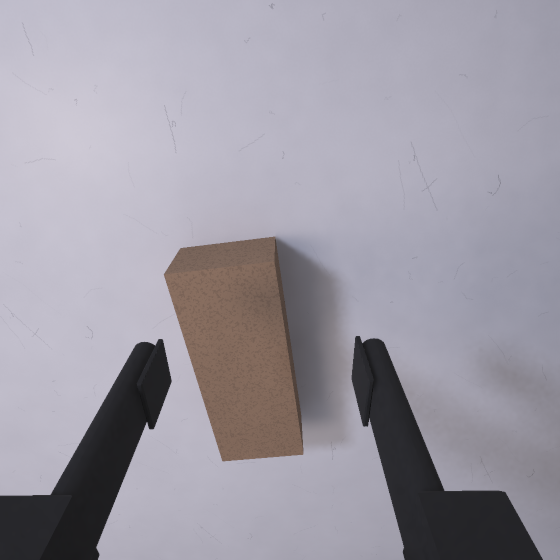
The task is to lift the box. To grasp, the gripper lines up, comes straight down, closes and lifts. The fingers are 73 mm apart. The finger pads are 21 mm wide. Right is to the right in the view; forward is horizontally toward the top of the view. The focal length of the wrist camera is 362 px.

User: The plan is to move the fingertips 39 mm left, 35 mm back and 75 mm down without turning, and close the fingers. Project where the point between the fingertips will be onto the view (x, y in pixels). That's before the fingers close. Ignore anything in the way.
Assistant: [205, 324]

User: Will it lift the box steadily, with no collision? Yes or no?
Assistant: No

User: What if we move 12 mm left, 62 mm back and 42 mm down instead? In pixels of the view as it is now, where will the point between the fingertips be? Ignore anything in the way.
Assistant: [246, 396]

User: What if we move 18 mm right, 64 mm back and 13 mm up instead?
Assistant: [301, 490]

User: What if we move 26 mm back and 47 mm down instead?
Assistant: [265, 338]
